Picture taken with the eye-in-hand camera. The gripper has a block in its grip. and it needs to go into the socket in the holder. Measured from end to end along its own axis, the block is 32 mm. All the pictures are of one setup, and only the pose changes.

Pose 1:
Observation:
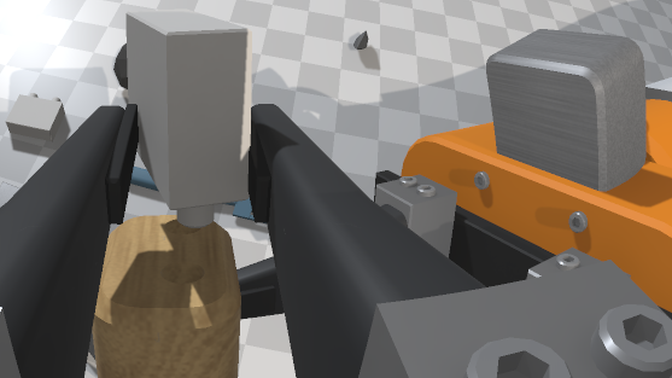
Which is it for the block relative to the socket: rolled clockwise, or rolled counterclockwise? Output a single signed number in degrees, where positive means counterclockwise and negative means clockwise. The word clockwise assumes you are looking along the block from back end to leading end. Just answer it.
16
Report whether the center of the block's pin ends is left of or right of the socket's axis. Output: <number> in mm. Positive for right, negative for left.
-0.1
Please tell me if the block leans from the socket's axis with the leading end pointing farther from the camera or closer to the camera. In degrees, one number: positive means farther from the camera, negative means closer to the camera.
2
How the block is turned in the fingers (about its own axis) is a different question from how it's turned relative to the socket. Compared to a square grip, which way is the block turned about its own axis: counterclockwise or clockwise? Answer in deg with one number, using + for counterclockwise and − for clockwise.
16
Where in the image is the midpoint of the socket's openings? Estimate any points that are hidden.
(182, 247)
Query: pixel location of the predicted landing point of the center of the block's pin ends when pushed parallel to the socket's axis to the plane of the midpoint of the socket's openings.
(182, 240)

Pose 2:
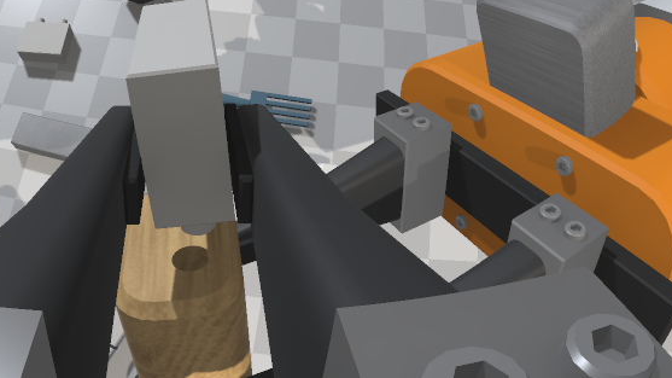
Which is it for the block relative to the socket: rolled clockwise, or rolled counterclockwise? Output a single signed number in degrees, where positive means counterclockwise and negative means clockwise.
0
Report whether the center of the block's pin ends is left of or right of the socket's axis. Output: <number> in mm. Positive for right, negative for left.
2.3
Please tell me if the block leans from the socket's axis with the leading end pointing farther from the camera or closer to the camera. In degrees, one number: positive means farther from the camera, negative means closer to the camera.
0
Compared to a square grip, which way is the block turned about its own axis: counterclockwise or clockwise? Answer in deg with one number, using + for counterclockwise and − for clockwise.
0
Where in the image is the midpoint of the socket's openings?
(190, 228)
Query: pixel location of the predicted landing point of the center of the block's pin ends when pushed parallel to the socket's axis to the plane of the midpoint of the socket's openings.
(203, 239)
